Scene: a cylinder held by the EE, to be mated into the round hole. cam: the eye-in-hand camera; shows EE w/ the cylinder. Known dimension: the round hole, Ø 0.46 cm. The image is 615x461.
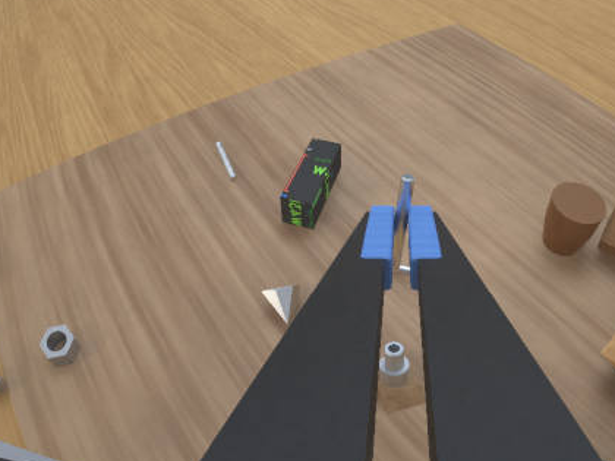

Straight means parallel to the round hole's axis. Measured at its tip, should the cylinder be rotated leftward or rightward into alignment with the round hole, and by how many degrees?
Rightward, 8°
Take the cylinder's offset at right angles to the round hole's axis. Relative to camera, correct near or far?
Far
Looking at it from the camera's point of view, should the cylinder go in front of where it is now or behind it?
behind
